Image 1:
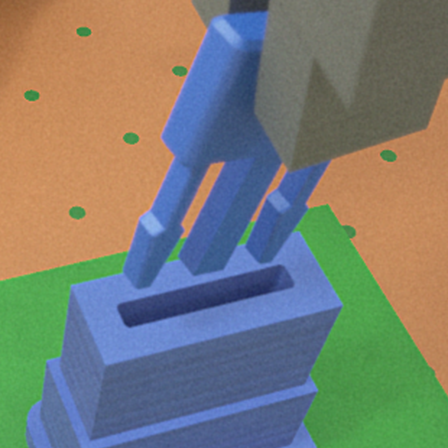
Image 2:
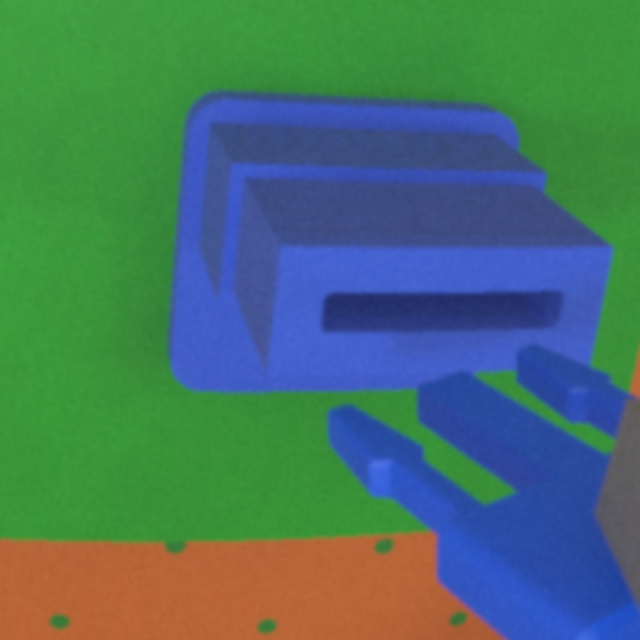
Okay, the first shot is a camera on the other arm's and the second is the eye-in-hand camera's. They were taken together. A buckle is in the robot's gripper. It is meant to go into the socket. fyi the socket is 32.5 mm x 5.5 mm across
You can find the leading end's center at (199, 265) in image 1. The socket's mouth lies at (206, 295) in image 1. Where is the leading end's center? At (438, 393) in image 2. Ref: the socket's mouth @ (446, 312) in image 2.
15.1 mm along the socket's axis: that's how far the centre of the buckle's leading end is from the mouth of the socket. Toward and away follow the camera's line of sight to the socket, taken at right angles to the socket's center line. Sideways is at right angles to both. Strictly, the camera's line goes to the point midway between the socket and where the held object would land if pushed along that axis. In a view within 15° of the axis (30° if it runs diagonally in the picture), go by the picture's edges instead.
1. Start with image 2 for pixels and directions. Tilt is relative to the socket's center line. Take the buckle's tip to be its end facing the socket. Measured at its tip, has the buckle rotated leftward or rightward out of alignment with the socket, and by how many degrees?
Leftward, 14°

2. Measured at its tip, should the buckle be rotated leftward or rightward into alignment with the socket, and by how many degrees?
Rightward, 14°

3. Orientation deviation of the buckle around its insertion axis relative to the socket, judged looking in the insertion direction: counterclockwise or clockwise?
counterclockwise

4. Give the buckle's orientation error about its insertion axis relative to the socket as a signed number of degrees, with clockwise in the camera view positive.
-9°

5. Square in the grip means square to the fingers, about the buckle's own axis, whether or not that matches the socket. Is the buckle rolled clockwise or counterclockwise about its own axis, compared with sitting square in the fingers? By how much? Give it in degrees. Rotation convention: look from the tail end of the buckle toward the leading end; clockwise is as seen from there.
7° counterclockwise
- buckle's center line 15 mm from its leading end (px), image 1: (235, 196)
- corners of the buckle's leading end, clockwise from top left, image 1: (121, 269), (257, 242), (273, 261), (136, 290)
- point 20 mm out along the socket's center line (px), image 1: (229, 222)
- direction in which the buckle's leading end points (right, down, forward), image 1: [-0.23, 0.67, 0.71]
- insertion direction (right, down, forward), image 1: [-0.01, 0.56, 0.83]
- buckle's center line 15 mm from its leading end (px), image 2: (518, 446)
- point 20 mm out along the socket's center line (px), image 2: (506, 385)
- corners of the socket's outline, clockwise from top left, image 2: (324, 292), (565, 290), (558, 328), (319, 333)
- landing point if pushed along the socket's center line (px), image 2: (400, 337)
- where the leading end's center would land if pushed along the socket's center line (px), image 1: (183, 318)

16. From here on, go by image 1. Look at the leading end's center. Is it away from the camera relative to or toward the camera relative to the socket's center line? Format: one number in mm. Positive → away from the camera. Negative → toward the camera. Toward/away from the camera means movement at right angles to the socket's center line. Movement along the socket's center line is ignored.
-6

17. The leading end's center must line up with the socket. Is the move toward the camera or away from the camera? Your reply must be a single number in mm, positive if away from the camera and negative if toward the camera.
+6
